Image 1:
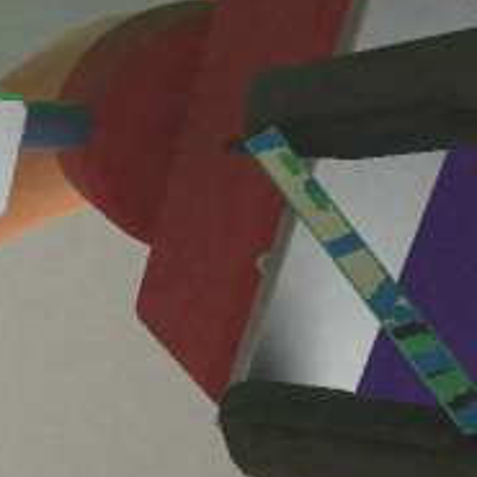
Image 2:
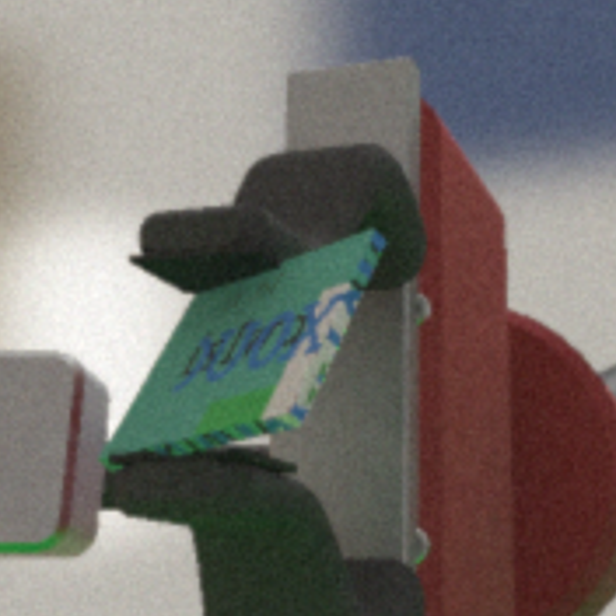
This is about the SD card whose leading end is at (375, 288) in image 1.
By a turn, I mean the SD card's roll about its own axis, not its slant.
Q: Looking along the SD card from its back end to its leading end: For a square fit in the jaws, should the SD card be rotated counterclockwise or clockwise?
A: Clockwise
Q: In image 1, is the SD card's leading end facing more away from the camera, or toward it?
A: Away
